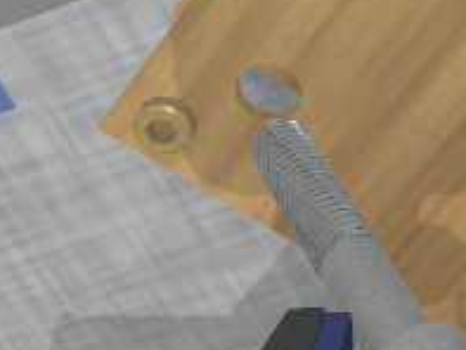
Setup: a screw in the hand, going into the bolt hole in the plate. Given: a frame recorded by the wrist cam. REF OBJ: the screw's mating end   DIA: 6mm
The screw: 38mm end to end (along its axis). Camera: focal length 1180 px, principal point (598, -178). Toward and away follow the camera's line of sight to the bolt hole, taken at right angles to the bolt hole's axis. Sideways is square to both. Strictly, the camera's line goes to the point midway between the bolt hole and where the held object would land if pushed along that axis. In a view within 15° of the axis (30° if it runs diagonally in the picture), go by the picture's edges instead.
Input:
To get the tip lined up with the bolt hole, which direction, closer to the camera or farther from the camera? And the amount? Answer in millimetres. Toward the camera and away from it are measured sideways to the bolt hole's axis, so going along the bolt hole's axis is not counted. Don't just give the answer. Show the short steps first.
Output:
Tip at (277, 141), bolt hole at (268, 93)
Gap along the axis ≈ 6.3 mm
Pushed straight in, it lands at (292, 105)
Its miss has a component of 3.0 px farther from the camera
Scale that way ≈ 7.81 px/mm
Offset = 3.0 / 7.81 = 0.4 mm
Answer: 0.4 mm closer
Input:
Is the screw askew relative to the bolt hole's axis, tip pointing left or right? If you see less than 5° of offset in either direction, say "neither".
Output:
left
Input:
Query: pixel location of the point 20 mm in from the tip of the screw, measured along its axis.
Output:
(351, 264)
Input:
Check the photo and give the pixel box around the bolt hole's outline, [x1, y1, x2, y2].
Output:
[235, 64, 302, 121]
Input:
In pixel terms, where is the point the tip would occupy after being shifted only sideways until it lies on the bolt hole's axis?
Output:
(252, 128)
